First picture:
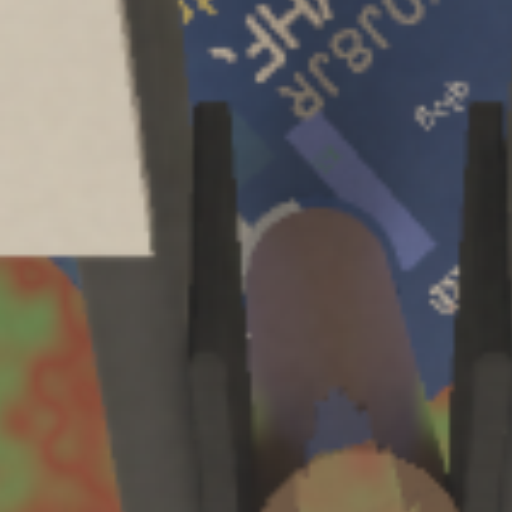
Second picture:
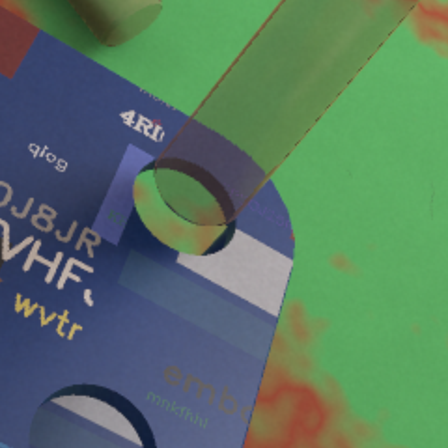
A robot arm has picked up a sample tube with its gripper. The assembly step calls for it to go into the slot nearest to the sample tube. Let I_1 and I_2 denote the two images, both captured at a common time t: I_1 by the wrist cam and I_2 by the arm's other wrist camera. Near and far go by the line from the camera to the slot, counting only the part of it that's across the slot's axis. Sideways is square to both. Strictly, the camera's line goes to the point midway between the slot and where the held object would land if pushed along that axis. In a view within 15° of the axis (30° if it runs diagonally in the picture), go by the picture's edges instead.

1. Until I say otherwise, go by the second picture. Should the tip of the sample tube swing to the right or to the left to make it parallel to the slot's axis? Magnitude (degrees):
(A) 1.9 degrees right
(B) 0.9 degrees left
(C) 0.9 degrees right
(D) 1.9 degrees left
D

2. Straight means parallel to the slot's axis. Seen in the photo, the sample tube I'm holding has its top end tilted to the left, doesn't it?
Yes

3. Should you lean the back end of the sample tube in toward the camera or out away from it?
toward

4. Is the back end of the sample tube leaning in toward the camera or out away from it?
away
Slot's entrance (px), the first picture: (318, 279)
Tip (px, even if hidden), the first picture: (317, 277)
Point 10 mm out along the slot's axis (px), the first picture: (317, 300)
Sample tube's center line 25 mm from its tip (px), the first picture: (326, 336)
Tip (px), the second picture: (195, 189)
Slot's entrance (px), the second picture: (186, 205)
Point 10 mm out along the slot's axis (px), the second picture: (221, 166)
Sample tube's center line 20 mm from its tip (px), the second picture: (267, 101)
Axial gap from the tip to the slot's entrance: 4.6 mm
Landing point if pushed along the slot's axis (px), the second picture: (179, 207)
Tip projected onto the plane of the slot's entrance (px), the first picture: (318, 268)
